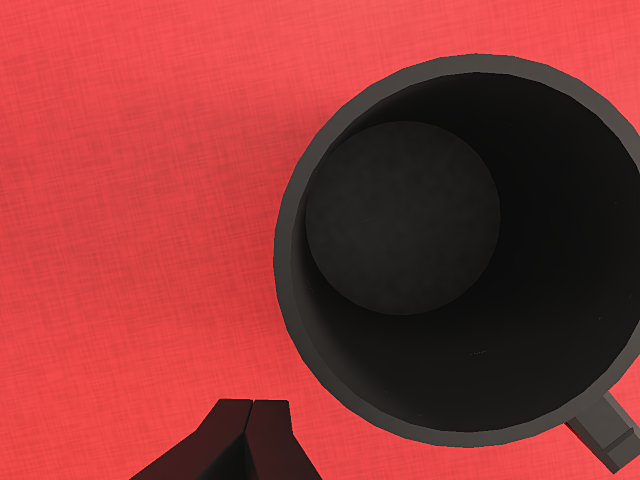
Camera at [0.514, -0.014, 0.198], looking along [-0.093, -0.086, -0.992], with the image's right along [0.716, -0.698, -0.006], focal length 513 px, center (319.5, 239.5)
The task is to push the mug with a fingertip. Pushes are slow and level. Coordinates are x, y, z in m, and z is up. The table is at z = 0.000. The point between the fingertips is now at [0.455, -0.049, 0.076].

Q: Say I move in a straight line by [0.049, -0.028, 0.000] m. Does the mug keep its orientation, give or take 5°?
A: No
